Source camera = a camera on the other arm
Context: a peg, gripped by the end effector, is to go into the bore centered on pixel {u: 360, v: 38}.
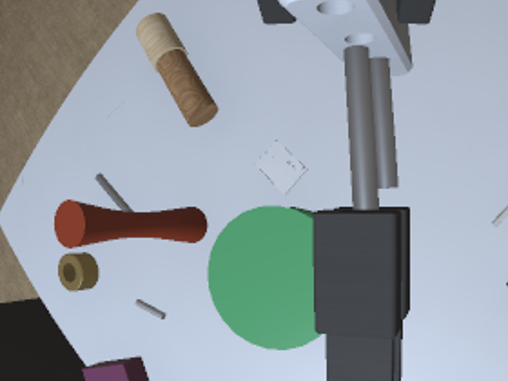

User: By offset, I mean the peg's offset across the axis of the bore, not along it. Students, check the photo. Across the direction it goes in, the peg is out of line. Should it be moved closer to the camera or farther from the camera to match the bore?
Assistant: Closer
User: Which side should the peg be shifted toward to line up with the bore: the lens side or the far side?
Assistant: the lens side
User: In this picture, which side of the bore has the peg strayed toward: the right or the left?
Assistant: It has strayed toward the left.
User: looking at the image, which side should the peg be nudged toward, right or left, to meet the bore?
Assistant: right
